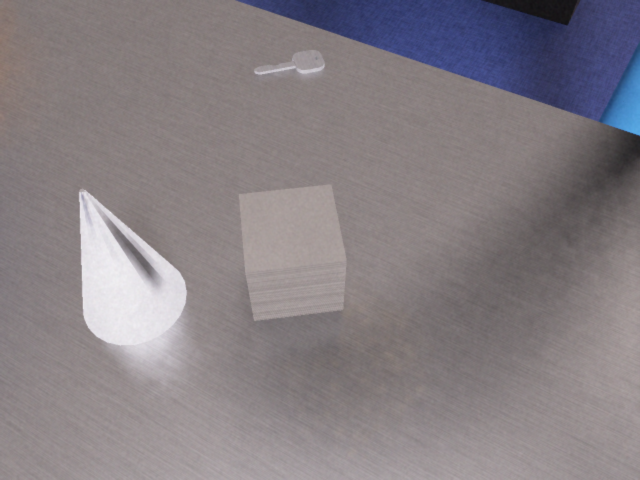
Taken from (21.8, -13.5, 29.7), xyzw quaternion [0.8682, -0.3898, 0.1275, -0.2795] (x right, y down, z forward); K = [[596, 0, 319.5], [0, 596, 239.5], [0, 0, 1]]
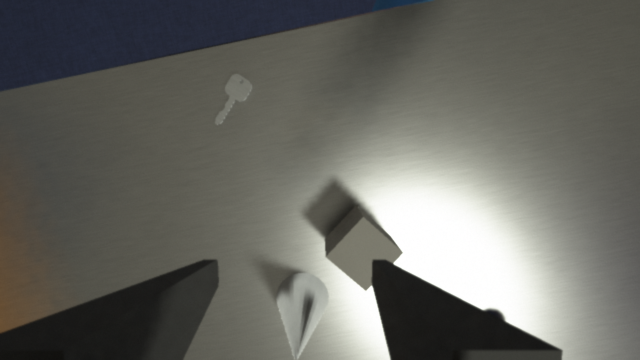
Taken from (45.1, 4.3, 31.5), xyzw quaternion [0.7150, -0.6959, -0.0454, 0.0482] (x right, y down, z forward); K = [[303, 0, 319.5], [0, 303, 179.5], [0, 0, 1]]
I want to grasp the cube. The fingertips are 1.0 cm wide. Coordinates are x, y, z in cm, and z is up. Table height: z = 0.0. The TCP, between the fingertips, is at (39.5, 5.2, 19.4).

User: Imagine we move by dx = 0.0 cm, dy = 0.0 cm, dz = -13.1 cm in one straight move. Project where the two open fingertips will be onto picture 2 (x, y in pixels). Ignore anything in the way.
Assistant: (269, 205) and (345, 205)

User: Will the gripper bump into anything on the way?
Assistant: No.

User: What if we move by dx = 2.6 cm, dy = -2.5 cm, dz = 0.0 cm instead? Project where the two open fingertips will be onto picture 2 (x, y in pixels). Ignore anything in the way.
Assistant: (278, 213) and (436, 213)

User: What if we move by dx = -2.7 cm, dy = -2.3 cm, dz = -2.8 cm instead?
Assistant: (282, 299) and (404, 299)
